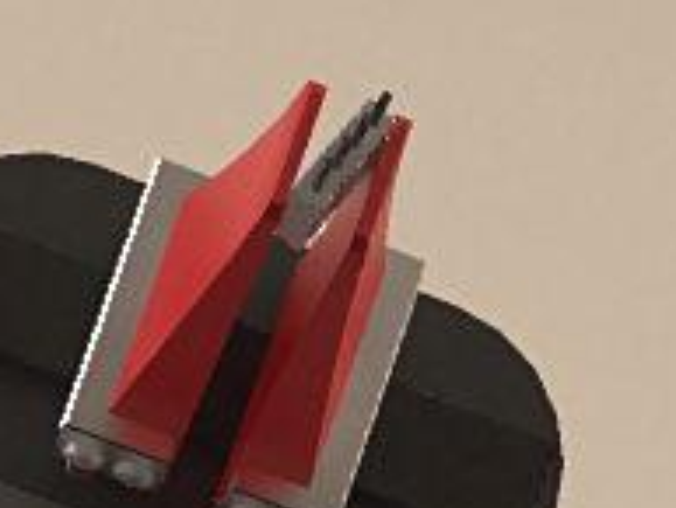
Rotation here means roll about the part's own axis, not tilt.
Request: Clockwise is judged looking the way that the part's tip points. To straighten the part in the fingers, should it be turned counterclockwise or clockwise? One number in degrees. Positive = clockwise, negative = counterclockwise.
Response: +21

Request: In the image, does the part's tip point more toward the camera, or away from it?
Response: Toward
